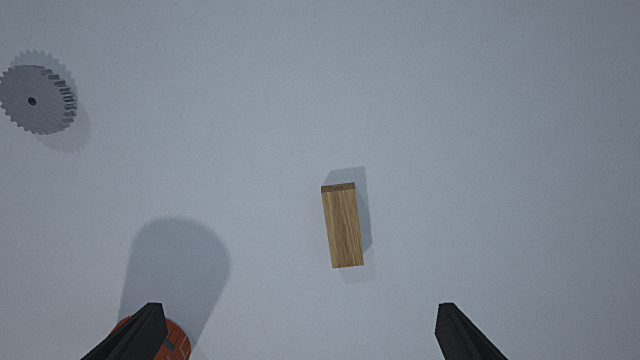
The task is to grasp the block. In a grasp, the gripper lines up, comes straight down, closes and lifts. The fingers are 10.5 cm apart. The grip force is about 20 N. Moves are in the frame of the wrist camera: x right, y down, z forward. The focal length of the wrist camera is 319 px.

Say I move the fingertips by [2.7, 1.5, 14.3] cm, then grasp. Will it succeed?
Yes.

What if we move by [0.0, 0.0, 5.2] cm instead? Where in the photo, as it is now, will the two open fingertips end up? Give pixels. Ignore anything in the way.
[211, 277] and [401, 277]

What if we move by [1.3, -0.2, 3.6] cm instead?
[226, 282] and [436, 282]

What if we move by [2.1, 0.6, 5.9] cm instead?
[251, 284] and [435, 284]
